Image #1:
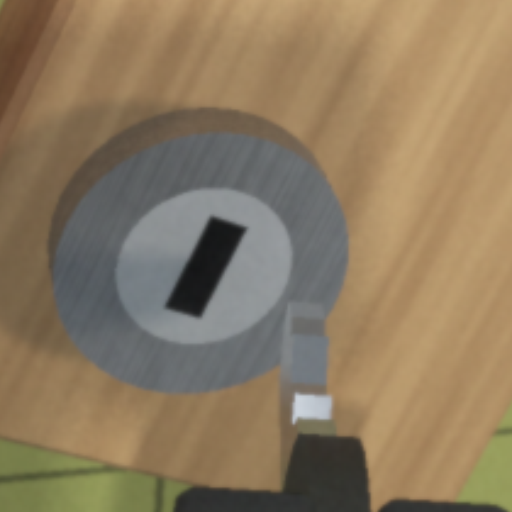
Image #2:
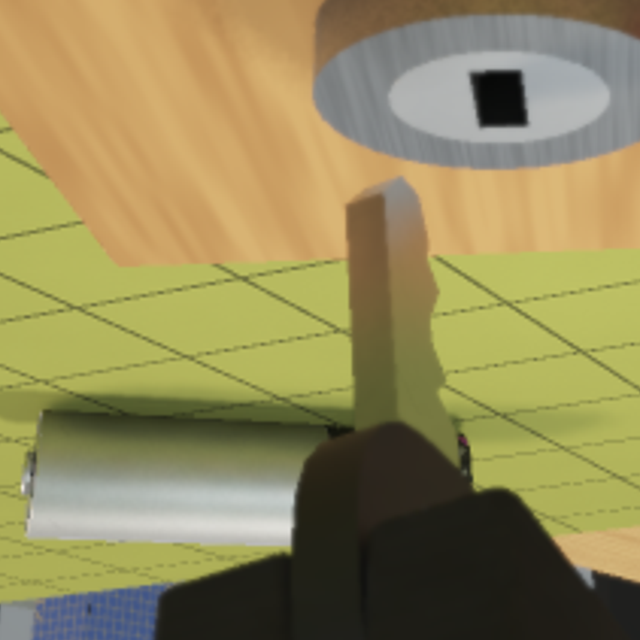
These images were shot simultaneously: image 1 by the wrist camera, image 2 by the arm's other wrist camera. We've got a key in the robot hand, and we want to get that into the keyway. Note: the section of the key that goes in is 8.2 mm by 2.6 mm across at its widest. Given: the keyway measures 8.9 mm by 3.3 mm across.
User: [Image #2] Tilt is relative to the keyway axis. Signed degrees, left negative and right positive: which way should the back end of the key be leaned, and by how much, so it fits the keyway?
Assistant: -5°
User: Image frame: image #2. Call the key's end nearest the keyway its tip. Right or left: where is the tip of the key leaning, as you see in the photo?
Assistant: left
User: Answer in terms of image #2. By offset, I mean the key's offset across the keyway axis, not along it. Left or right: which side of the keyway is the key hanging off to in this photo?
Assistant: left
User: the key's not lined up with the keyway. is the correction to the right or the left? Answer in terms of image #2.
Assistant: to the right
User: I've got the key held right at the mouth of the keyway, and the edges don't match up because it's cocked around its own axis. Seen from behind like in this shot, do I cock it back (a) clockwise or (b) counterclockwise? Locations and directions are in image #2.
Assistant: a
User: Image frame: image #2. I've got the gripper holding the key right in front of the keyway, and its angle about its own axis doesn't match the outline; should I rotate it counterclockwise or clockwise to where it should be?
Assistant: Rotate it 19° clockwise.
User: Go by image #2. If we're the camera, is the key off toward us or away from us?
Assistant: away from us
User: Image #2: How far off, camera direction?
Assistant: 2 mm too far from the camera.
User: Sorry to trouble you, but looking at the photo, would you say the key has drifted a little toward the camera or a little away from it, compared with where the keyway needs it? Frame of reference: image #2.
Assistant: away
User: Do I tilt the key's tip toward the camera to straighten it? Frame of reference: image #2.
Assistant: Yes.
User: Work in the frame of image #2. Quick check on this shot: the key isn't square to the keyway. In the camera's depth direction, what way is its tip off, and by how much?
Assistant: Away from the camera, 14°
